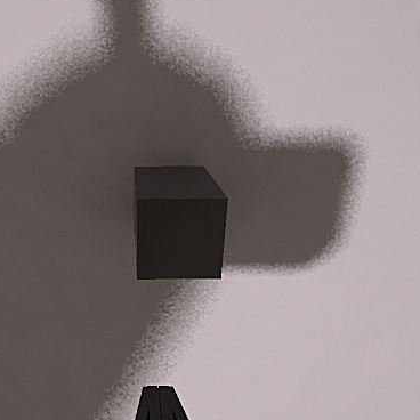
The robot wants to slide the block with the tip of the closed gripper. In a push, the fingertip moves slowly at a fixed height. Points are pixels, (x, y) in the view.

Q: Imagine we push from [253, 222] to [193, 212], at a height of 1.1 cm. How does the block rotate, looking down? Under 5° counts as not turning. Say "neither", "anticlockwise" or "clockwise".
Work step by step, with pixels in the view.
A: In the view, it goes mostly left.
The center of mass is at [173, 217]. Projected to the push's height, it's at [170, 208].
The push's line passes through the center of mass.
Pushing left, through the center of mass, slides it with almost no turn.
Answer: neither
